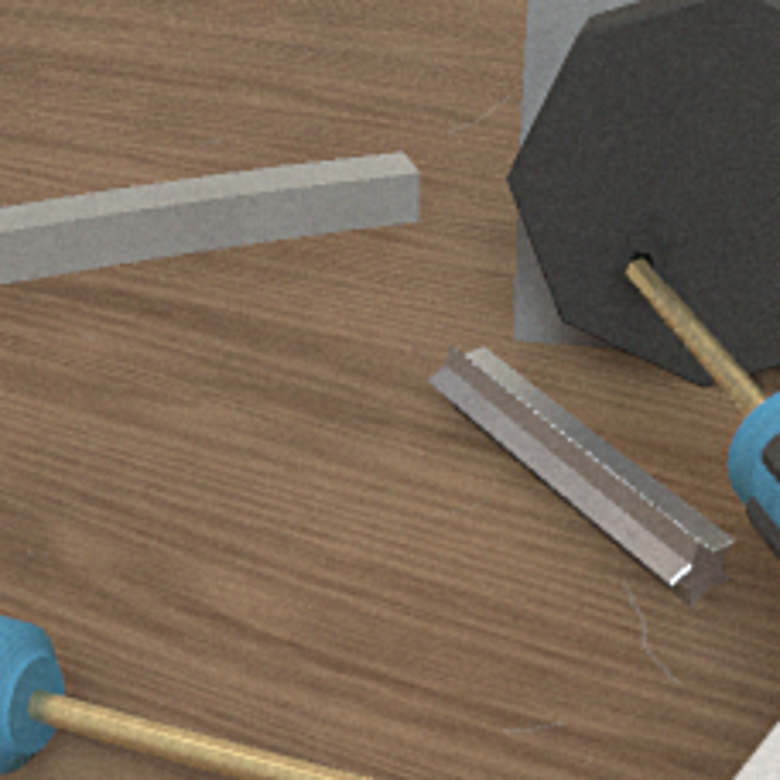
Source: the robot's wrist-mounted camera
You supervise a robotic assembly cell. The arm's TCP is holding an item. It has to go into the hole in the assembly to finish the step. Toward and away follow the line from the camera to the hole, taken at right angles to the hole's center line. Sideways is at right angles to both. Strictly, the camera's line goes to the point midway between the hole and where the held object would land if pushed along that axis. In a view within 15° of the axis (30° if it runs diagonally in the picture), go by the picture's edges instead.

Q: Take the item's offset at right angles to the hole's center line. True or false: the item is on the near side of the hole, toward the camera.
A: True
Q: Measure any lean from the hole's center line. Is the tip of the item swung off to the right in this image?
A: No.
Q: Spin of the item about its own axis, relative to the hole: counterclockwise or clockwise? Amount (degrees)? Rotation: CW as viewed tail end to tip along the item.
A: Unclear from this view: probably between 2.0° counterclockwise and 40.0° counterclockwise. I'd look again from closer, or from another side.
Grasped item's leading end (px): [637, 269]
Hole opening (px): [641, 263]
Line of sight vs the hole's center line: 22.8°
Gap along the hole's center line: 1.5 cm
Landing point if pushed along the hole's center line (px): [648, 232]
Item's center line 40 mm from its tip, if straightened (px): [599, 397]
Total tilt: 26.0°
